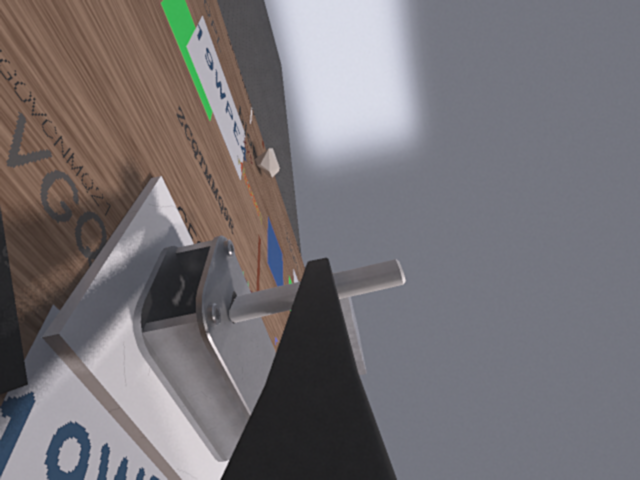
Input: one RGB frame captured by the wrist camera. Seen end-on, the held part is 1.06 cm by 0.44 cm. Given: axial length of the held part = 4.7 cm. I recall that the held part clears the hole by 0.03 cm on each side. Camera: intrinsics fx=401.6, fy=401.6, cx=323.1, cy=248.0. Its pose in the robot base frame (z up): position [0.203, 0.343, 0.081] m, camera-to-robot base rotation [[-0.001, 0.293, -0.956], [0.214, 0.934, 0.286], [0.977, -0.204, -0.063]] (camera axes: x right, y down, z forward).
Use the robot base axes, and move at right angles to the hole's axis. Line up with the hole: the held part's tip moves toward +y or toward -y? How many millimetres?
0.0 mm

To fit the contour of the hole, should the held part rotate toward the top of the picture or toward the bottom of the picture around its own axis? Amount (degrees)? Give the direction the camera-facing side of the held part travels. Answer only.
down, 16°

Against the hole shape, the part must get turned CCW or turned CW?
CCW

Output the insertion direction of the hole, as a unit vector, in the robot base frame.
[0.00, 0.00, -1.00]

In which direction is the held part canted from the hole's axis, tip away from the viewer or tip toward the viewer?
away

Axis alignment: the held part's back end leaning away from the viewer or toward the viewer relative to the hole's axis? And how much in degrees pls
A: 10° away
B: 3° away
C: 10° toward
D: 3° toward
D

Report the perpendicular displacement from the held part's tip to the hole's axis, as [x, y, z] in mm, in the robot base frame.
[-2.0, 0.0, 0.0]

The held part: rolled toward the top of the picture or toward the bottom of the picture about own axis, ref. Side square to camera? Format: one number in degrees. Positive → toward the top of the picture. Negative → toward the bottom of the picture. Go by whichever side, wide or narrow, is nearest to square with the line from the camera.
-24

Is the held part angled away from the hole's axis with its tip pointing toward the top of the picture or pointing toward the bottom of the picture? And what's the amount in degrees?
down, 1°

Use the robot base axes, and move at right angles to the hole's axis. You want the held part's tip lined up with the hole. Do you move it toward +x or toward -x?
-x

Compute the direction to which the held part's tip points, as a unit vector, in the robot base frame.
[-0.04, 0.04, -1.00]

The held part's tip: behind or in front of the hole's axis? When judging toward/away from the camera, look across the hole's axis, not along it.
in front

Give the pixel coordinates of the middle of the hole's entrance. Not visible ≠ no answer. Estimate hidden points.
(234, 306)

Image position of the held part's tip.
(233, 309)

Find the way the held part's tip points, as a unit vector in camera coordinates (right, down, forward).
[-0.97, 0.23, 0.11]

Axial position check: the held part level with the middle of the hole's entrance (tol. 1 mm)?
yes

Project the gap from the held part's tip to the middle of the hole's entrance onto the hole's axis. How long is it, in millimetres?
0.3 mm

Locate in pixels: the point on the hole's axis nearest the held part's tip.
(235, 306)

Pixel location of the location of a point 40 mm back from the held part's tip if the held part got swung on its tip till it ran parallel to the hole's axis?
(376, 280)

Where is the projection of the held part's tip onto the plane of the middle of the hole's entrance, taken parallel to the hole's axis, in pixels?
(232, 309)

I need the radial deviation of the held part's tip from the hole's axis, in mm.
2.0 mm
